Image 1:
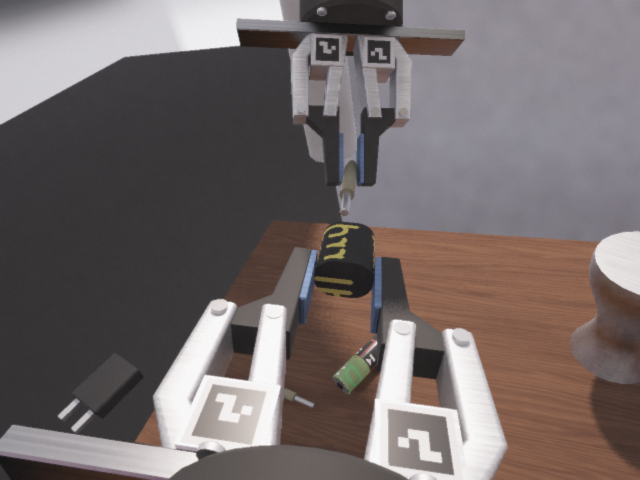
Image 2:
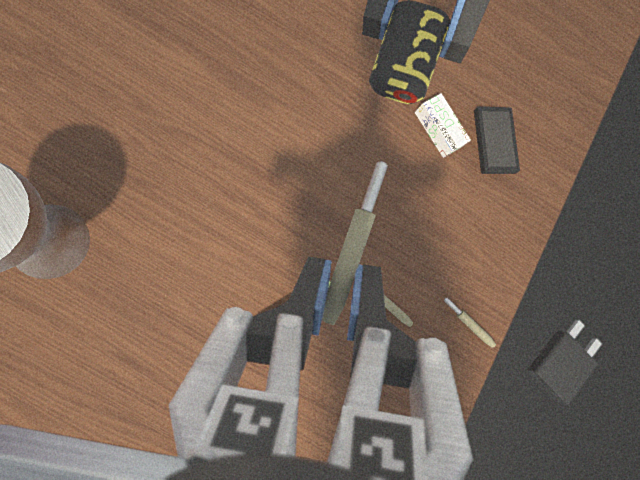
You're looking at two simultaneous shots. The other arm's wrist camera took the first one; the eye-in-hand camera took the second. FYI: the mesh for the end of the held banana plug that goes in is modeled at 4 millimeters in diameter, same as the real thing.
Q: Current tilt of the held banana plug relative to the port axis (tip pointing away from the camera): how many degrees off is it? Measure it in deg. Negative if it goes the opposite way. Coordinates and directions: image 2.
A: 0
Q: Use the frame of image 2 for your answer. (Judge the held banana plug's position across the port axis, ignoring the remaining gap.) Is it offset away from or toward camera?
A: Away
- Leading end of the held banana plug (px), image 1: (343, 212)
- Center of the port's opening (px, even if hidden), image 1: (339, 235)
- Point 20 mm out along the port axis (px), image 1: (343, 211)
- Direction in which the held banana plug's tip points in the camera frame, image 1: [-0.13, 0.53, -0.84]
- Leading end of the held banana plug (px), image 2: (382, 162)
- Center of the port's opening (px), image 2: (405, 96)
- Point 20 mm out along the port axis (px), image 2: (386, 152)
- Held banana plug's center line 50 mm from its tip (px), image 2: (334, 302)
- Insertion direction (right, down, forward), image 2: [0.33, -0.94, 0.05]
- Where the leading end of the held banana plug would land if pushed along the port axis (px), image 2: (404, 99)
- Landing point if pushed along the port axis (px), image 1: (339, 240)
